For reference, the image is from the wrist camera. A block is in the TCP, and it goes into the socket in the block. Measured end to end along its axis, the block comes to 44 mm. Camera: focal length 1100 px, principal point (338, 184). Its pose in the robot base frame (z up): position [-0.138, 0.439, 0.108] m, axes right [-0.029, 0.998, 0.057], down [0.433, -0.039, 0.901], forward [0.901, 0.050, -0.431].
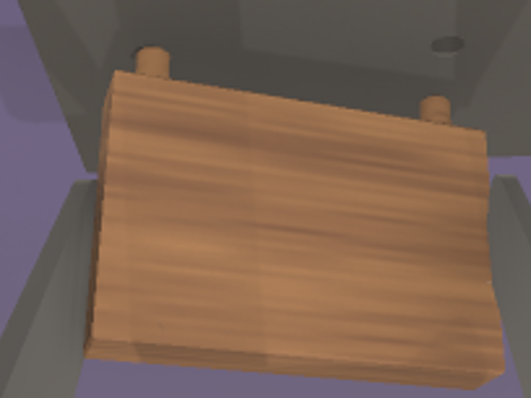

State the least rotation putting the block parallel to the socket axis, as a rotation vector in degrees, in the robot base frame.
[-2, 0, 0]
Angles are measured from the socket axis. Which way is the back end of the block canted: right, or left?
It's canted left.
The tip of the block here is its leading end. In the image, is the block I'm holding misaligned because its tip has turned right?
Yes
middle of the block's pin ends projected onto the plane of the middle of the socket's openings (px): (299, 64)
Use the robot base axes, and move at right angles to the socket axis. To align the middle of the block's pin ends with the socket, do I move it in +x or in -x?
-x
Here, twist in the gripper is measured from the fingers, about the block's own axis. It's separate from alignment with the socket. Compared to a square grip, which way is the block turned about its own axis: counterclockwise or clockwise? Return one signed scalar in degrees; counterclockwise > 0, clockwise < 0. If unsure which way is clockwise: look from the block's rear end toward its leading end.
-18
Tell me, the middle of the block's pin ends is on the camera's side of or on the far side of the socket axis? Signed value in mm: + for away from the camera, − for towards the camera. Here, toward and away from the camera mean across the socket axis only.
+4
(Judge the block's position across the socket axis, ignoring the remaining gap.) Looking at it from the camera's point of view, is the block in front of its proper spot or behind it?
behind
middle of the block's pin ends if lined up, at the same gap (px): (300, 64)
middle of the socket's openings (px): (299, 51)
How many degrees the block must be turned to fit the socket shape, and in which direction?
18° counterclockwise
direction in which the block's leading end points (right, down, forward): [-0.02, -0.90, 0.43]
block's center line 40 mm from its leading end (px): (300, 339)
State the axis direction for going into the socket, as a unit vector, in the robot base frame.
[0.00, 0.00, -1.00]
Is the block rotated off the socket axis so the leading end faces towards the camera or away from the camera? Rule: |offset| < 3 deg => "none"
none
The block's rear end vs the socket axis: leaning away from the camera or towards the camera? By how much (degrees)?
0 deg
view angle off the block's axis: 59 deg
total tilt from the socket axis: 2 deg
